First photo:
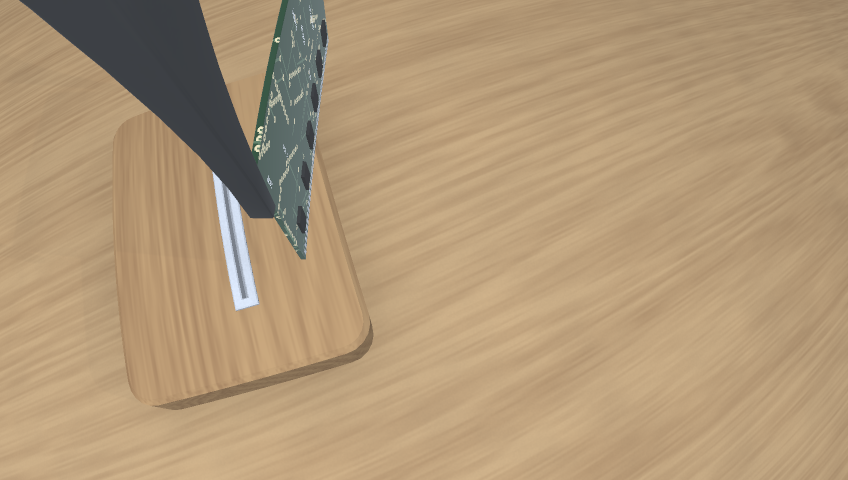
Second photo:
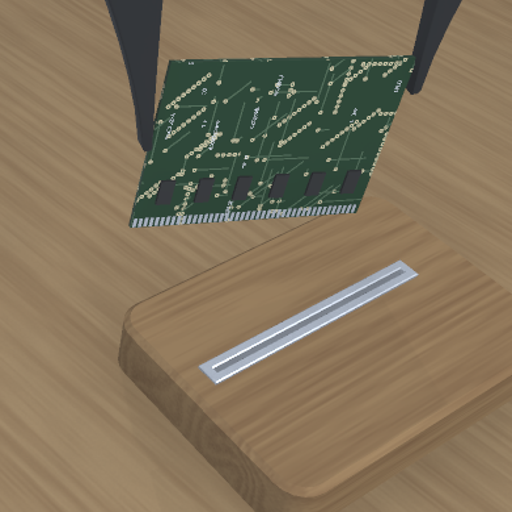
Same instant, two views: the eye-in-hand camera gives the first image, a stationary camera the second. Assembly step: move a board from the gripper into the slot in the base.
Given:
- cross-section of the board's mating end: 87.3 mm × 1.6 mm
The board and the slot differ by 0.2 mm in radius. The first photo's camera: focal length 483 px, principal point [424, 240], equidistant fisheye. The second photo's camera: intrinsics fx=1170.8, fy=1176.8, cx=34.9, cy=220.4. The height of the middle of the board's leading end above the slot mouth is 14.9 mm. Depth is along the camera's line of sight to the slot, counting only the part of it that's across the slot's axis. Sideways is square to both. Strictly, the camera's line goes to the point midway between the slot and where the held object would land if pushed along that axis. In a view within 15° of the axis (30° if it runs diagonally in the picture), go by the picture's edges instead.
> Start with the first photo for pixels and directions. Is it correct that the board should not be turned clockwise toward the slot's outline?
Yes
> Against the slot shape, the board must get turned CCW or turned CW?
CCW
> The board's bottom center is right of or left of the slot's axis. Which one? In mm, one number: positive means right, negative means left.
+37
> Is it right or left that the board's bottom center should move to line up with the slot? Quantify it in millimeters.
Left, 37 mm
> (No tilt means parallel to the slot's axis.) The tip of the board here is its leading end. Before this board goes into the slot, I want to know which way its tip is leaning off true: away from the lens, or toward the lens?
Away from the lens
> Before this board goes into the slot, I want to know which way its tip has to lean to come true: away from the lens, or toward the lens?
Toward the lens
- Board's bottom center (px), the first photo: [314, 136]
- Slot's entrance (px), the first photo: [225, 188]
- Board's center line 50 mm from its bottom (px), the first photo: [291, 43]
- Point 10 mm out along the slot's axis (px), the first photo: [216, 174]
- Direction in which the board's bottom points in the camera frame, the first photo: [-0.08, 0.29, 0.95]
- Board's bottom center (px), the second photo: [246, 219]
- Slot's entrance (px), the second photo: [314, 316]
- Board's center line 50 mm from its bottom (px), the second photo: [286, 95]
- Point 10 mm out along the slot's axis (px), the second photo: [320, 295]
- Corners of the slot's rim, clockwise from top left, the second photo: [217, 365], [397, 269], [402, 273], [221, 369]
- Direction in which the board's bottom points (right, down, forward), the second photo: [-0.15, 0.79, 0.60]
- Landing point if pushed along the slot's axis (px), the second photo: [238, 250]
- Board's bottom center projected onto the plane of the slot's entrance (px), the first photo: [320, 159]
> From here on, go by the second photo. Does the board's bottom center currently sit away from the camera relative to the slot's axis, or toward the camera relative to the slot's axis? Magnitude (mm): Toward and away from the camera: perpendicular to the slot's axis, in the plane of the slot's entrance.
Away, 22 mm
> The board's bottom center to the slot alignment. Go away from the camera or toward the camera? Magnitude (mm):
Toward, 22 mm
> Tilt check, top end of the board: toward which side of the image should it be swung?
Left
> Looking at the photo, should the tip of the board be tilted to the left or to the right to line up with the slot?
To the right.
